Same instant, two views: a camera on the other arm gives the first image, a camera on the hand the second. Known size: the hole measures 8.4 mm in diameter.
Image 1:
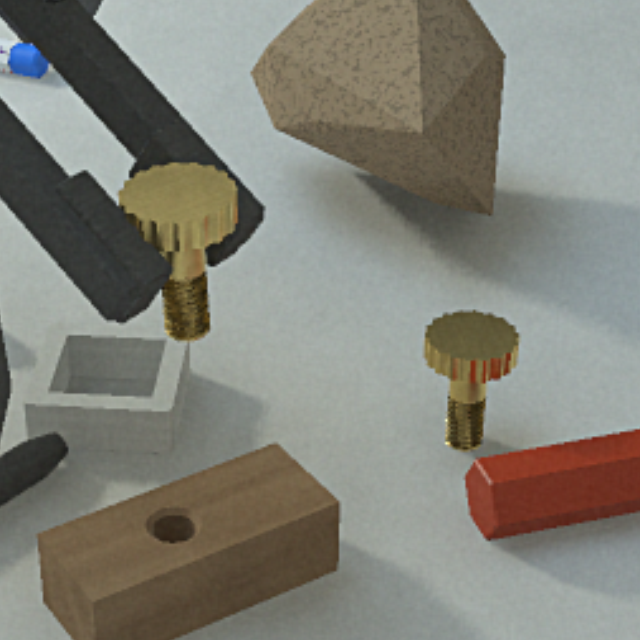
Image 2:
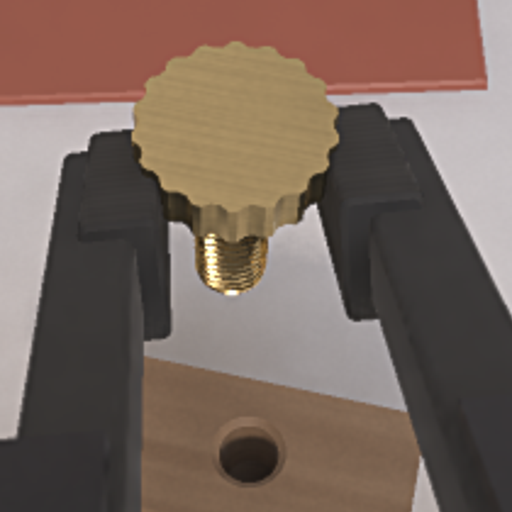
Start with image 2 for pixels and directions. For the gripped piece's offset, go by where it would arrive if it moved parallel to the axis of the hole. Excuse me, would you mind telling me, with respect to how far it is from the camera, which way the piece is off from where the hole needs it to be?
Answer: Too far from the camera
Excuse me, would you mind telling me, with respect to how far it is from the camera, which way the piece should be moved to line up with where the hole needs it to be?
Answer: Nearer the camera
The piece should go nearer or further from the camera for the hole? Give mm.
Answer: Nearer, 4.8 mm.
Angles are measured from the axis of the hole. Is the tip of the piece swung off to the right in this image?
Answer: No.
